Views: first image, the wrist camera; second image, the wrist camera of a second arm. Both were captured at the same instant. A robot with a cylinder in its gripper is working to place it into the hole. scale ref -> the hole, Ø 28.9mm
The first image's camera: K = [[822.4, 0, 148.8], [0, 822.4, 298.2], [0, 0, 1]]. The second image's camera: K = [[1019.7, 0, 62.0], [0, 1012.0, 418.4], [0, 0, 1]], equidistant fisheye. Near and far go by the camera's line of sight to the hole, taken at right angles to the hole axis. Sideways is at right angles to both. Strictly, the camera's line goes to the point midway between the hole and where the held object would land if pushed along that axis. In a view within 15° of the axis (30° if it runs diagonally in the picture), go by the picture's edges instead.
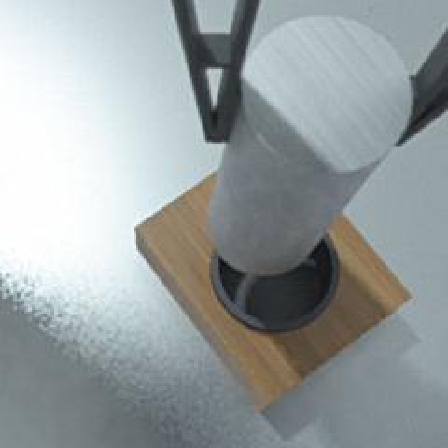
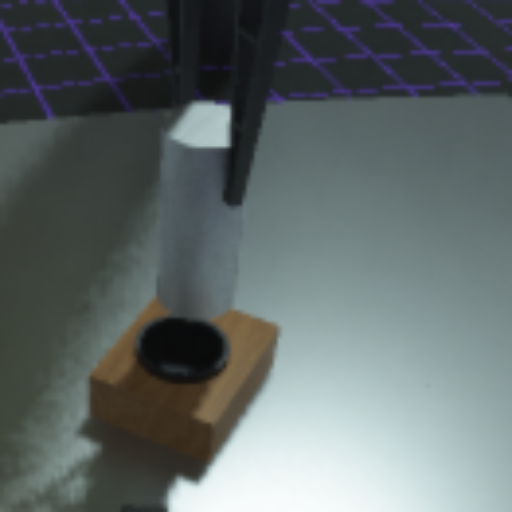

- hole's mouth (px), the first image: (275, 266)
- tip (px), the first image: (262, 221)
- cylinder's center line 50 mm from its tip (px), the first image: (305, 135)
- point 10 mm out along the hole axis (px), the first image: (281, 255)
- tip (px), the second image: (195, 294)
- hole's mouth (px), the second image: (182, 344)
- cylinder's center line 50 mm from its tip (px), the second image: (204, 170)
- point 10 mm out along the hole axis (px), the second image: (184, 322)
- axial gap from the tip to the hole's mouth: 16.3 mm
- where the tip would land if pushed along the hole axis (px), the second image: (192, 330)
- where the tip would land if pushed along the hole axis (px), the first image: (254, 242)

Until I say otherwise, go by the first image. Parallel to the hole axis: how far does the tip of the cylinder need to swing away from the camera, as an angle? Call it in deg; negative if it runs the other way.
-1

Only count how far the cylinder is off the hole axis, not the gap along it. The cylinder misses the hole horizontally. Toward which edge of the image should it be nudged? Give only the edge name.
right

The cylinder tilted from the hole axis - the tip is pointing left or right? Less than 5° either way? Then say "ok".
ok

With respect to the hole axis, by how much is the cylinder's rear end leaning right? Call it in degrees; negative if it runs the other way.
+2

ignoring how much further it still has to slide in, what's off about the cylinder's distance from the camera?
it's too far

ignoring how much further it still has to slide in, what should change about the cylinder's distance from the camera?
make it closer
